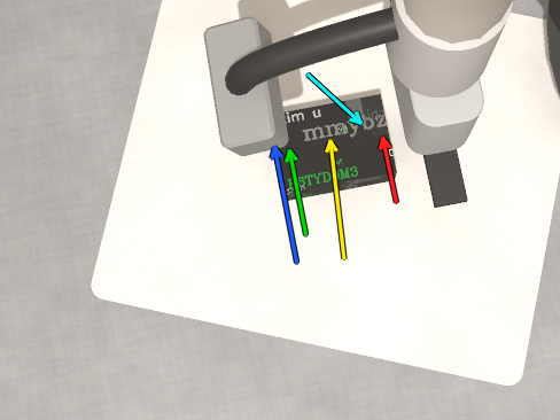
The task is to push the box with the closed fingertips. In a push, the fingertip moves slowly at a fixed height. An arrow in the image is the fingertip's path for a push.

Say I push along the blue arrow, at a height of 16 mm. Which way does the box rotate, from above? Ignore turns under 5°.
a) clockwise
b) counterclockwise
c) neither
a
